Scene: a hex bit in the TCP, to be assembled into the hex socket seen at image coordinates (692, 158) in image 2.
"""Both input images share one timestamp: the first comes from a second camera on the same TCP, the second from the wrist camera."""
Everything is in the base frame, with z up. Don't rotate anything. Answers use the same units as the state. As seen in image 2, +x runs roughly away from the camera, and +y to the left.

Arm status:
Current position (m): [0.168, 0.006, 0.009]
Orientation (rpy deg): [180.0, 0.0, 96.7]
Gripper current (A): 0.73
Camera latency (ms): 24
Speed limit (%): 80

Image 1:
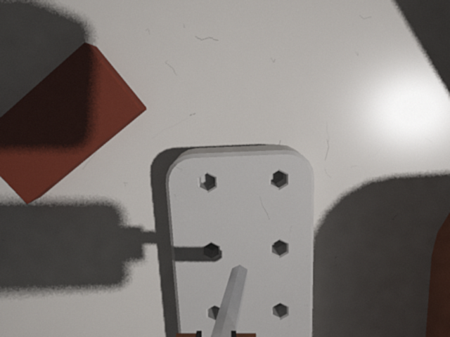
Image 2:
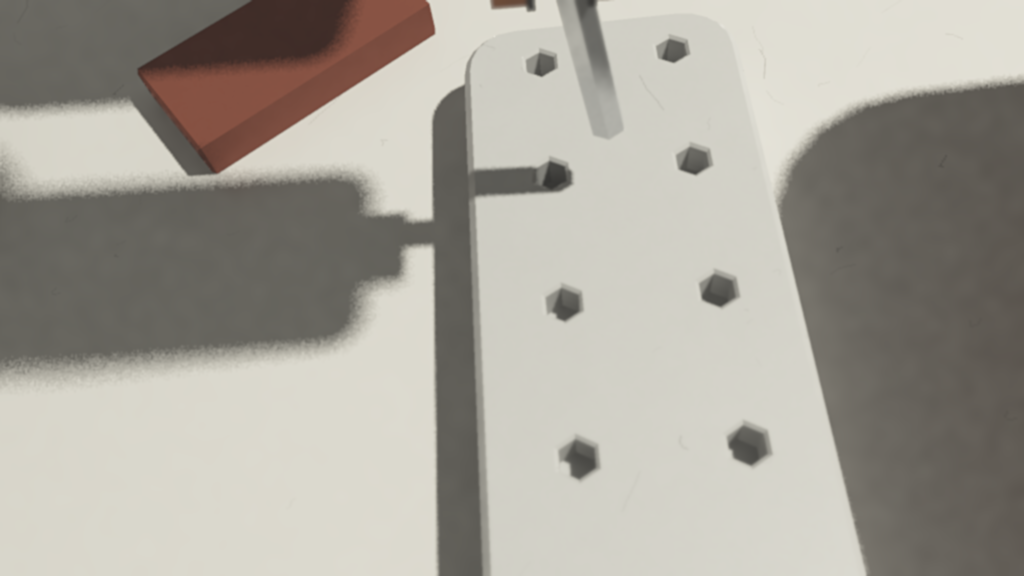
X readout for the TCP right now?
0.168 m
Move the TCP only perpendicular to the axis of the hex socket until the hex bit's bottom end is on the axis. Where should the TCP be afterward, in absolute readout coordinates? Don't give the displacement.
[0.171, -0.007, 0.009]
